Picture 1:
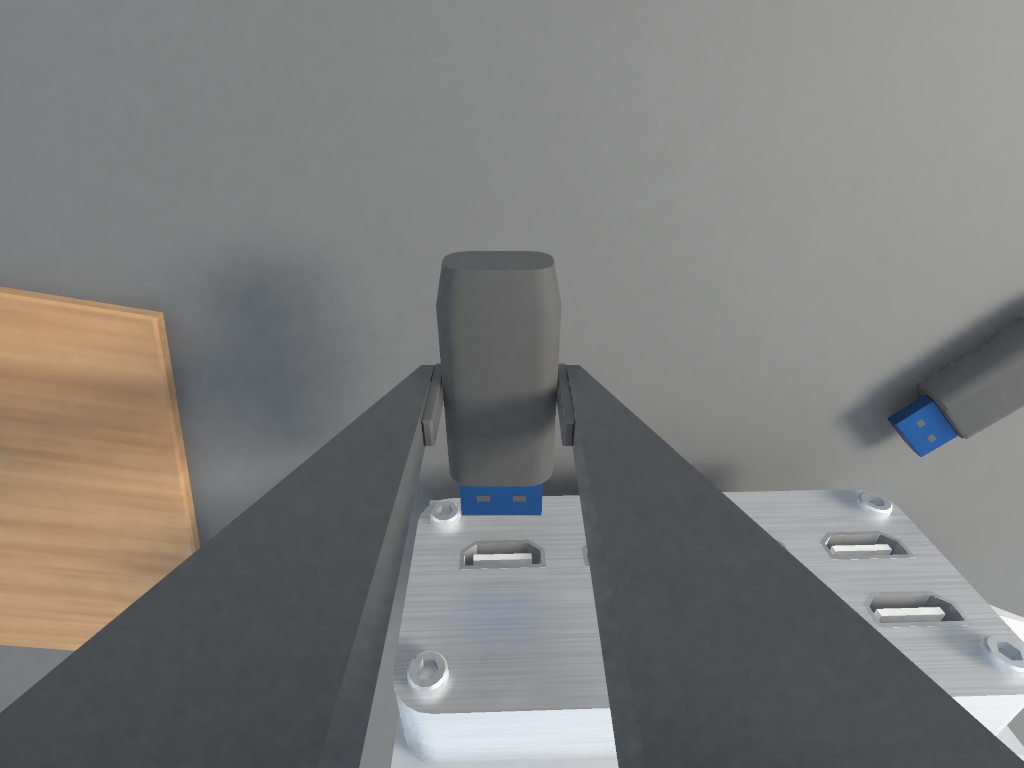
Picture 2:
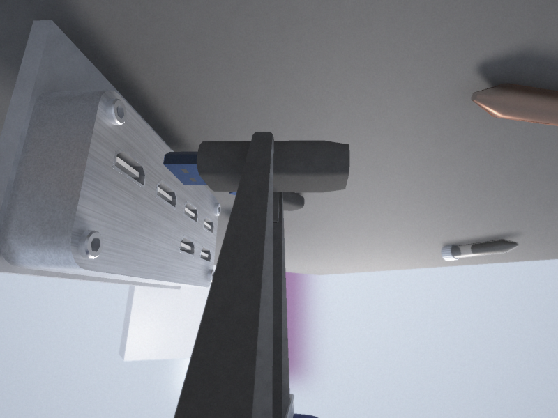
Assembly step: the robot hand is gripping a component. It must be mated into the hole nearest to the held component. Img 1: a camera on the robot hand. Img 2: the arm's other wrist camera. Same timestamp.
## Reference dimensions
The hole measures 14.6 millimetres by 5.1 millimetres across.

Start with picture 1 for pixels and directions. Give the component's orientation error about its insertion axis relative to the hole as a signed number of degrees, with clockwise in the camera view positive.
2°

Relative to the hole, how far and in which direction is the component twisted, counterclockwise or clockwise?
It's twisted 2° clockwise.

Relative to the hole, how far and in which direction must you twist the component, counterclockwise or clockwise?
Twist it 2° counterclockwise.
